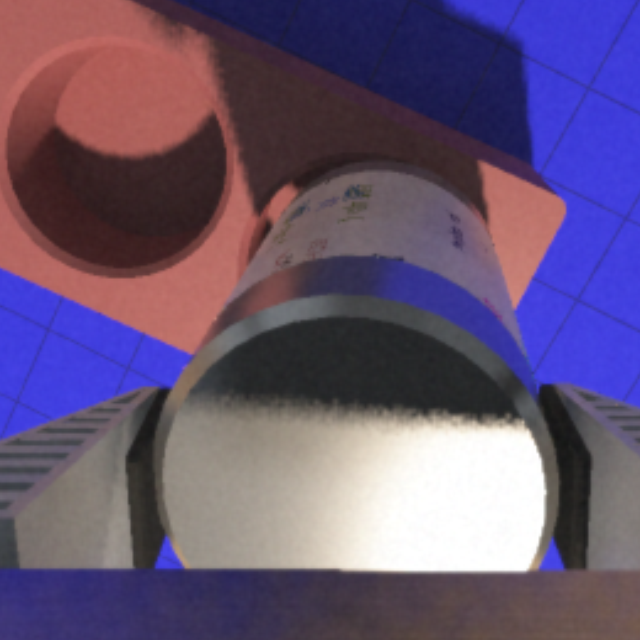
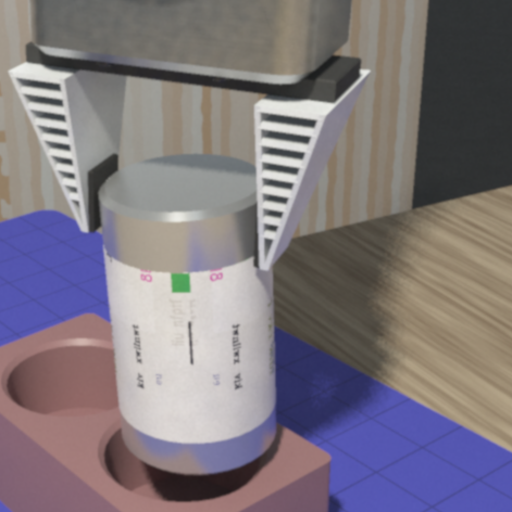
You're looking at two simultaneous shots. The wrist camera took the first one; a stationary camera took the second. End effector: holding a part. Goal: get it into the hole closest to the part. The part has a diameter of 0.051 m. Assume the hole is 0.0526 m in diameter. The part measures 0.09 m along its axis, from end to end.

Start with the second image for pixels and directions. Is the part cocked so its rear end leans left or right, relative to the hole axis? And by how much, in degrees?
left, 2°
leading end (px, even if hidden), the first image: [380, 271]
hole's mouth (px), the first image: [358, 273]
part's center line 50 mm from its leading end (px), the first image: [367, 363]
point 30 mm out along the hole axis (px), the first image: [353, 316]
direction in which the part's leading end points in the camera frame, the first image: [0.12, -0.23, 0.96]
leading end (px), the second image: [198, 431]
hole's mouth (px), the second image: [181, 448]
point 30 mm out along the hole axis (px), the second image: [179, 372]
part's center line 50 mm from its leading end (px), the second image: [190, 299]
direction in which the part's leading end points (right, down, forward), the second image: [0.11, 0.90, 0.42]
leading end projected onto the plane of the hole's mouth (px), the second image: [198, 448]
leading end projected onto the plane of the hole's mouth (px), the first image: [381, 262]
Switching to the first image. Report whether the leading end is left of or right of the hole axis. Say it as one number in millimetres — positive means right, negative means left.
5.0
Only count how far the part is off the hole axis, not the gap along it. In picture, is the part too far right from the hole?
Yes
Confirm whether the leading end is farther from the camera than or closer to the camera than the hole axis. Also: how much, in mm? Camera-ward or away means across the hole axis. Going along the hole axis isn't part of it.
closer, 2.9 mm
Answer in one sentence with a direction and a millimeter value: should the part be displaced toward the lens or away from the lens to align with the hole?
It should be displaced 2.9 mm away from the lens.
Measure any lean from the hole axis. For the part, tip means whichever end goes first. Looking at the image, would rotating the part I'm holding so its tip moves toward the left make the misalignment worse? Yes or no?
No
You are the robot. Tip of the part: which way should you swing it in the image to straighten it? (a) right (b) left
b
